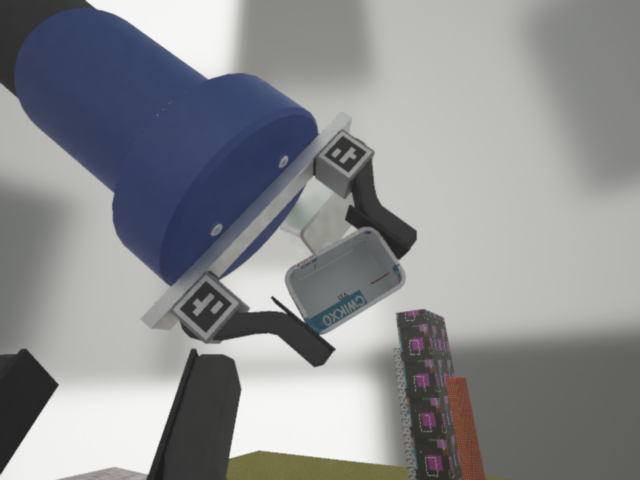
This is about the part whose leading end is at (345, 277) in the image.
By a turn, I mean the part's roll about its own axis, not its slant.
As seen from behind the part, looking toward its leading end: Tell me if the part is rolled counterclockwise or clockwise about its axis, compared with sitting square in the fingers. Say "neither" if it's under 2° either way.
Counterclockwise

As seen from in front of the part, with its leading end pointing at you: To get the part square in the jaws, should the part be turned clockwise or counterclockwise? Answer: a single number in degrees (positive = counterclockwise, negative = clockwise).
21

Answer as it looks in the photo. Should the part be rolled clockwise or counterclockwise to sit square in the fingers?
Counterclockwise
